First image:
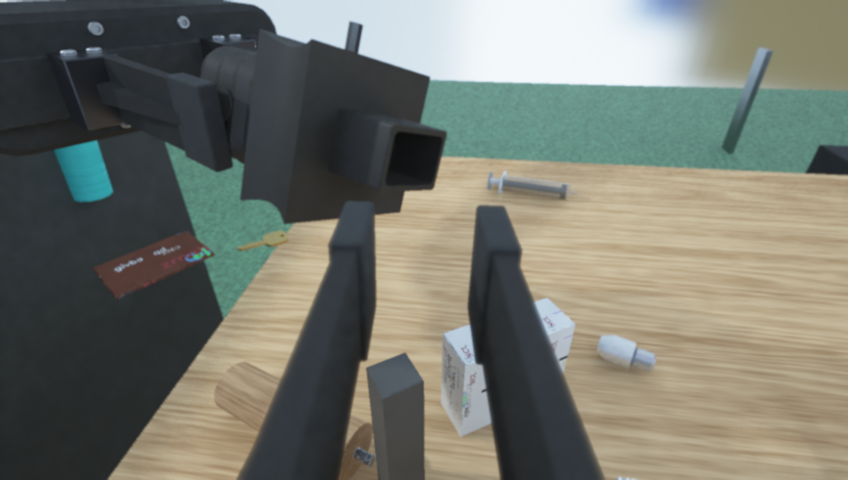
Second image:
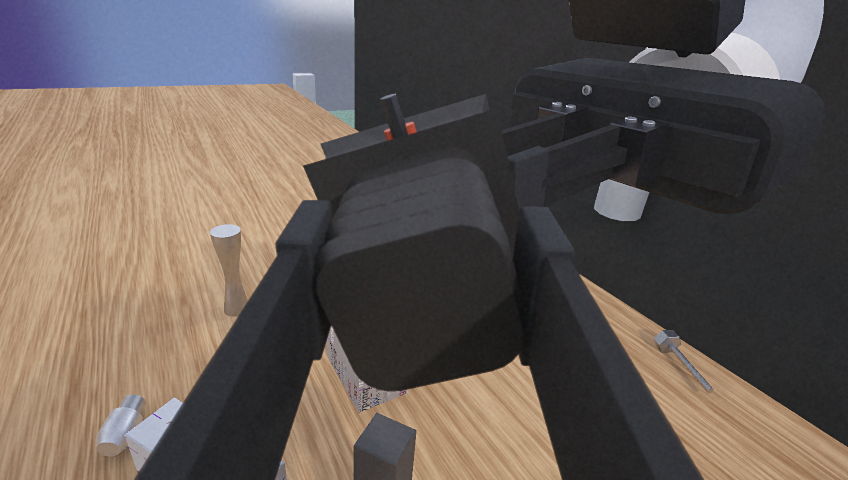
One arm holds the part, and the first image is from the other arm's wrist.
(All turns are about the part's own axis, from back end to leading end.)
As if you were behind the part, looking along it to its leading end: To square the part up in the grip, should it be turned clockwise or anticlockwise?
Clockwise

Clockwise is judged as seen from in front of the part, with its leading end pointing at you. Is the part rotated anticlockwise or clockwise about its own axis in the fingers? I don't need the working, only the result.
Clockwise

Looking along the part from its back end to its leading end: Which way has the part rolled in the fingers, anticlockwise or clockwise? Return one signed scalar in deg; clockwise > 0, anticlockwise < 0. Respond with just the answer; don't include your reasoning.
-18.2
